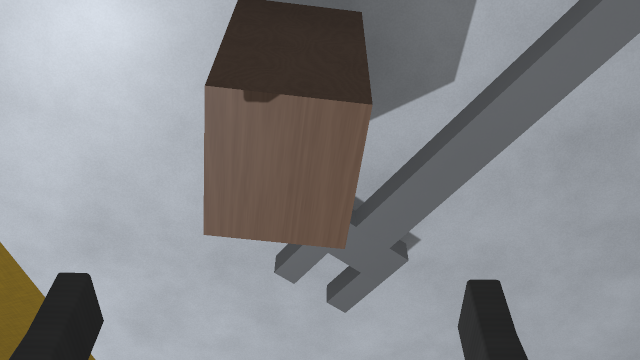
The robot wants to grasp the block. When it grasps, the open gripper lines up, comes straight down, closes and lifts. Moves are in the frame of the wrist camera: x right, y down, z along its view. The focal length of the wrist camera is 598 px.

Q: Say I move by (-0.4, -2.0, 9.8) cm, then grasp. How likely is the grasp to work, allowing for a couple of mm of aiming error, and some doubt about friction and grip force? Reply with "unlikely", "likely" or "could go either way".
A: could go either way
